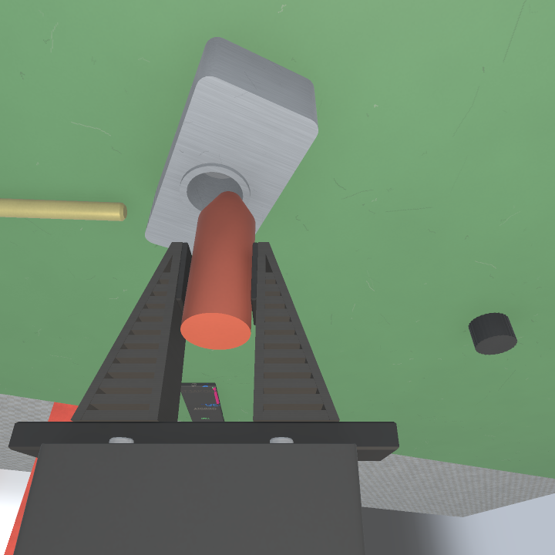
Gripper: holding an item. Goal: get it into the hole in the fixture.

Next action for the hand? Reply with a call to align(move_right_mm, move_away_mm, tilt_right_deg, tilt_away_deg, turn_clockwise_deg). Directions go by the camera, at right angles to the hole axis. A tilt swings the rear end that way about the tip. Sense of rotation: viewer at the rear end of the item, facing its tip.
align(-4.9, 0.0, 0, 0, 0)

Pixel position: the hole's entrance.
(215, 194)

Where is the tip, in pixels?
(229, 200)

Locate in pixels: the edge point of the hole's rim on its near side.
(217, 172)

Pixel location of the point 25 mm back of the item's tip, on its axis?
(223, 256)

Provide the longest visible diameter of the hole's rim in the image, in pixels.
57

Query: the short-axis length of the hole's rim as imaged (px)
42

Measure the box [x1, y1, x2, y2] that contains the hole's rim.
[186, 172, 243, 215]

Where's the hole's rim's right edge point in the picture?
(242, 198)

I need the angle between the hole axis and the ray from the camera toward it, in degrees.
41

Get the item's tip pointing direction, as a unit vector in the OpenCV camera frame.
[0.00, -0.78, 0.62]

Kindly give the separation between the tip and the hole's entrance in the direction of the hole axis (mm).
1.9

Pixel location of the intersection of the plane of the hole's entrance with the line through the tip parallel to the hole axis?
(229, 196)

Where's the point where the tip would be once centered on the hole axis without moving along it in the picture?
(214, 198)
